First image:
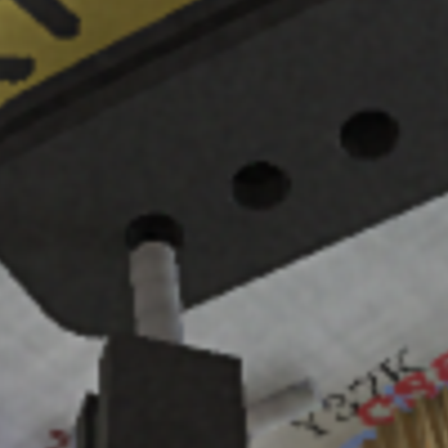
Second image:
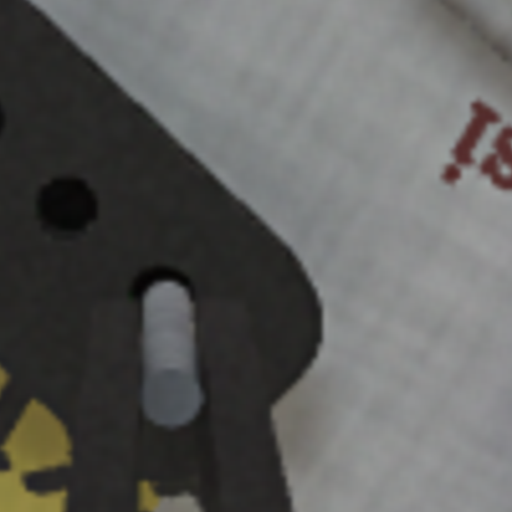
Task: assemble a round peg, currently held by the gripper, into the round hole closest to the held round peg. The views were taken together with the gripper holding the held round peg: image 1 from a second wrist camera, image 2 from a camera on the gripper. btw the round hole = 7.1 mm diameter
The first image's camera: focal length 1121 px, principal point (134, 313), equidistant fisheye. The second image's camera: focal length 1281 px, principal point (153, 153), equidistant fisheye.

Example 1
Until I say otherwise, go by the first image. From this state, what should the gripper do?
It's lined up and straight, so guide it straight in.

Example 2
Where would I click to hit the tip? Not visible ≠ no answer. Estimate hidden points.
(153, 258)

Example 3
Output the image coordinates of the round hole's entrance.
(153, 236)

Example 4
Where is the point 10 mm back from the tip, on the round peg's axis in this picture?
(158, 315)

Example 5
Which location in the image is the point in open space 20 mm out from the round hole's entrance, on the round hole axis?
(164, 352)

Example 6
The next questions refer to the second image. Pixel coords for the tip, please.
(167, 305)

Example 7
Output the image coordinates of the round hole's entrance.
(160, 297)

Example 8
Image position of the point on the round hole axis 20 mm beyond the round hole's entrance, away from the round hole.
(161, 347)

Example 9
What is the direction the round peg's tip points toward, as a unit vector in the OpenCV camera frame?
[0.00, -0.13, 0.99]

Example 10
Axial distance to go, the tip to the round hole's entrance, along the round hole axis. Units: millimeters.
3.4 mm

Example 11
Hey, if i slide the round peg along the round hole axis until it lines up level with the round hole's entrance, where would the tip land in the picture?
(166, 297)

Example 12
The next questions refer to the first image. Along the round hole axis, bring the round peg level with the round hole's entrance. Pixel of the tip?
(151, 240)
